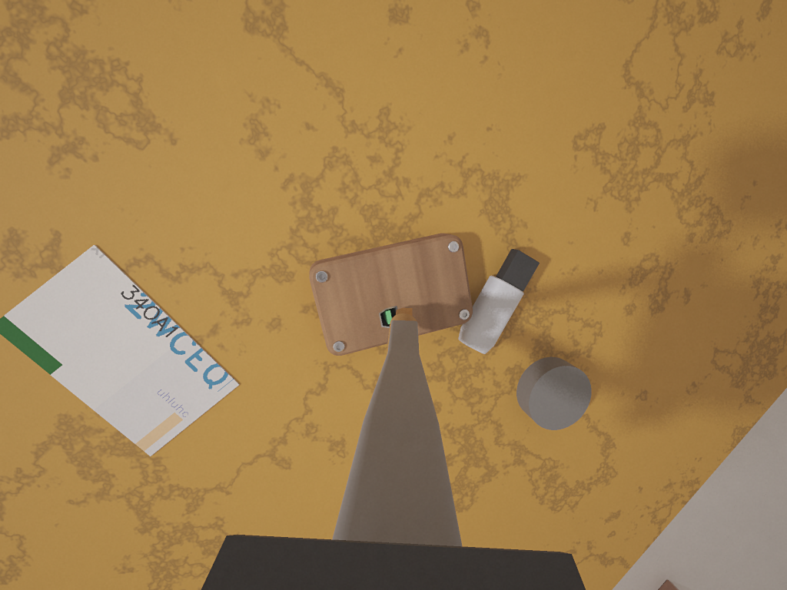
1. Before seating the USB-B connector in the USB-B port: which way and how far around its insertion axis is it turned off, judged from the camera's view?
clockwise 12°
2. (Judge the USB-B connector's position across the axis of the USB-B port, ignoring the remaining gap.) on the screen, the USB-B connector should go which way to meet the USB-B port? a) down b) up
a
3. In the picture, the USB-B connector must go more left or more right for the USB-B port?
More left
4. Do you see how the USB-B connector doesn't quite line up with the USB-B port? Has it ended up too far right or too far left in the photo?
It's ended up too far right.
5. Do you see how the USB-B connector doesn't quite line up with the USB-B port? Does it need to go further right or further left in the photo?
It needs to go further left.
